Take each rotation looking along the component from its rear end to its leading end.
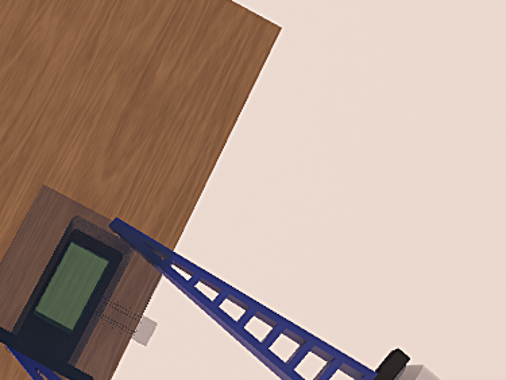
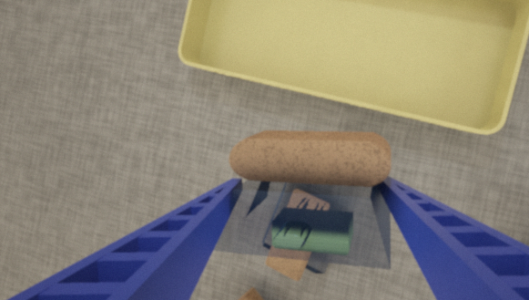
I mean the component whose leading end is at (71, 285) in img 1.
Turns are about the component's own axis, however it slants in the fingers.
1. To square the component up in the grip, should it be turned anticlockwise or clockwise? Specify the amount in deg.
Anticlockwise, 13°
